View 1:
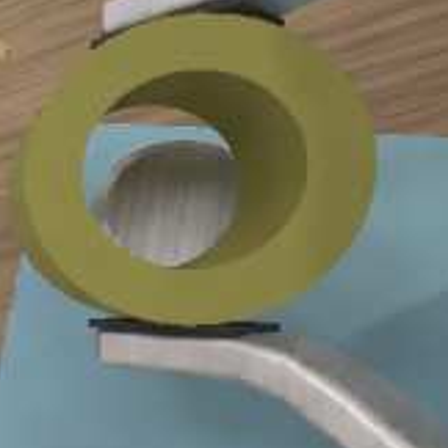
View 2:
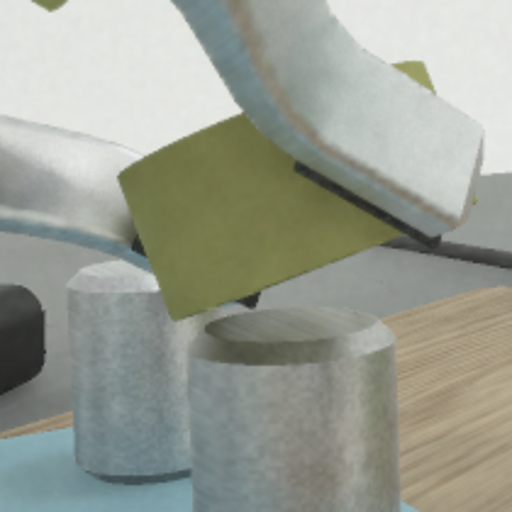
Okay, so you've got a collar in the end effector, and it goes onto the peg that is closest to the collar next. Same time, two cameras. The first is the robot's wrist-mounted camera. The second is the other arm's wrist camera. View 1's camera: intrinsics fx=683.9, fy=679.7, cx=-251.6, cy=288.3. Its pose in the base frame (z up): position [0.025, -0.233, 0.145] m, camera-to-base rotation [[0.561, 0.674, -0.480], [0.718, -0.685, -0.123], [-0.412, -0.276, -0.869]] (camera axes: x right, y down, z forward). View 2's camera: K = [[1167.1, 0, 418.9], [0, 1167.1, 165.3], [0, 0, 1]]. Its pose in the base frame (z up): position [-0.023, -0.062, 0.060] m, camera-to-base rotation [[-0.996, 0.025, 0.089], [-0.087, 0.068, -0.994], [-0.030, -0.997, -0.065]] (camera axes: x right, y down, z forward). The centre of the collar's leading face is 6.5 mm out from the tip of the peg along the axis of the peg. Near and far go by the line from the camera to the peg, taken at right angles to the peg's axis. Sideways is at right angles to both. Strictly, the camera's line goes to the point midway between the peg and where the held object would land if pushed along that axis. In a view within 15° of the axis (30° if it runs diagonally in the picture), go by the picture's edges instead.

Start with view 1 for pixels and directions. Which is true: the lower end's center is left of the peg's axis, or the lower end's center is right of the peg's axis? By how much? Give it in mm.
Left, 5.0 mm
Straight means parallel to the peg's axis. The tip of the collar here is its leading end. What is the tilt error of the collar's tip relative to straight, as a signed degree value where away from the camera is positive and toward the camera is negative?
+13°
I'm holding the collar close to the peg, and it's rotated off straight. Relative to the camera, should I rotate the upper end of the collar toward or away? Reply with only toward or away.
away
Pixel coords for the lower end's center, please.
[144, 188]
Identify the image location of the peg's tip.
[179, 205]
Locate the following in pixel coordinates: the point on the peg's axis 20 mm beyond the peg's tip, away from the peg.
[201, 144]
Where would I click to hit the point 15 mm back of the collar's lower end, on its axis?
[184, 172]
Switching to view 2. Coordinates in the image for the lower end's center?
[327, 261]
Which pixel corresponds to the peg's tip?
[291, 323]
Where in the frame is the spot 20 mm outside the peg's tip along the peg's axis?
[284, 146]
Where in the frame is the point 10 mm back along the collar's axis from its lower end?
[296, 180]
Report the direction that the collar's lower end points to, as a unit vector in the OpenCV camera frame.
[0.36, 0.93, -0.03]
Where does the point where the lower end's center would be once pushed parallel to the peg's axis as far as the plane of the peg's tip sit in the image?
[329, 317]
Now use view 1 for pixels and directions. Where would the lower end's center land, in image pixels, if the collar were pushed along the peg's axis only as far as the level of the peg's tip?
[140, 205]
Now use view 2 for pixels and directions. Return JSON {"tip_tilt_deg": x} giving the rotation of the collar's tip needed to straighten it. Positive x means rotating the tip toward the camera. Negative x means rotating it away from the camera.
{"tip_tilt_deg": -7}
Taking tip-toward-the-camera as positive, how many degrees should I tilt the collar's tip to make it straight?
-7 degrees
